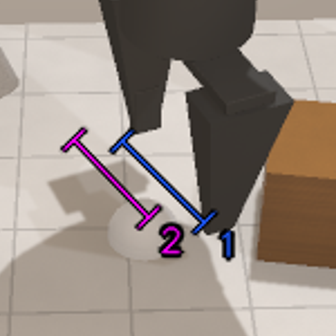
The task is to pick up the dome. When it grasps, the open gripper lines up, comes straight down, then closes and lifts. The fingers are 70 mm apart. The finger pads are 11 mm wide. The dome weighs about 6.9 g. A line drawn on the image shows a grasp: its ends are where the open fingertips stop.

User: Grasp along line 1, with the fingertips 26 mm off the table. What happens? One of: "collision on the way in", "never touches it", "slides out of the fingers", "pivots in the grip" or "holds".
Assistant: never touches it
